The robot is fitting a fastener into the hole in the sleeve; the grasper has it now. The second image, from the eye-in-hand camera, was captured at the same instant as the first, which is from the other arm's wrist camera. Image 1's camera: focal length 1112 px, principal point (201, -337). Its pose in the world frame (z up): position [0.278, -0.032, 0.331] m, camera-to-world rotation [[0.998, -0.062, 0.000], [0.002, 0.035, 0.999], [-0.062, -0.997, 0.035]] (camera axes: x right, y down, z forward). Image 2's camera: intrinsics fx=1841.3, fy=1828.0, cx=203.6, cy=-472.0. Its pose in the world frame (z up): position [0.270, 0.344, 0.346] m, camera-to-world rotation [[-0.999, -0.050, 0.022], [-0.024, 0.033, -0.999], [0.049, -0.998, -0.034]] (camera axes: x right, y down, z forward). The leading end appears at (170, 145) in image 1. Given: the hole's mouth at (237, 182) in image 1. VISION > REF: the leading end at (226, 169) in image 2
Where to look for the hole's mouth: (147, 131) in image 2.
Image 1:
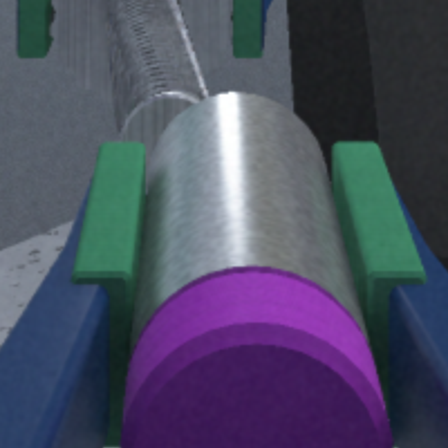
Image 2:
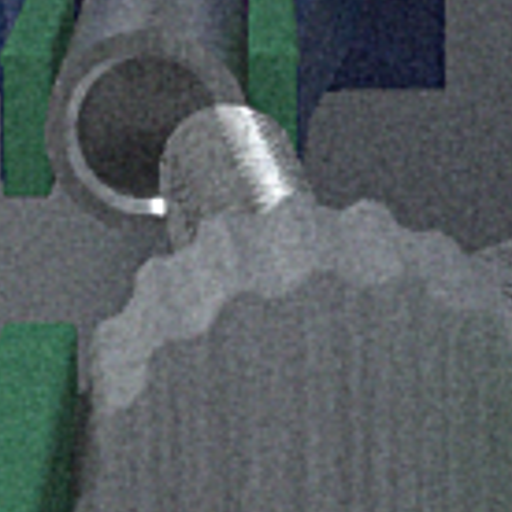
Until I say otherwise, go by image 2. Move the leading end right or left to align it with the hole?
Left

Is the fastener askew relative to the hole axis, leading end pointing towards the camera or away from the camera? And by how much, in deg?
1° away
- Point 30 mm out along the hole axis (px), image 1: (231, 97)
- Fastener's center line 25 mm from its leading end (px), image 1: (157, 82)
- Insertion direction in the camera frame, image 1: [0.00, 0.00, -1.00]
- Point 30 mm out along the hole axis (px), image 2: (132, 225)
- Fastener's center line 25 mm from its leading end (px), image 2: (252, 254)
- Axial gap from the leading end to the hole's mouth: 12.5 mm
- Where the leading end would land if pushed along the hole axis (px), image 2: (227, 134)
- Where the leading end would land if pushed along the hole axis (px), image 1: (167, 184)
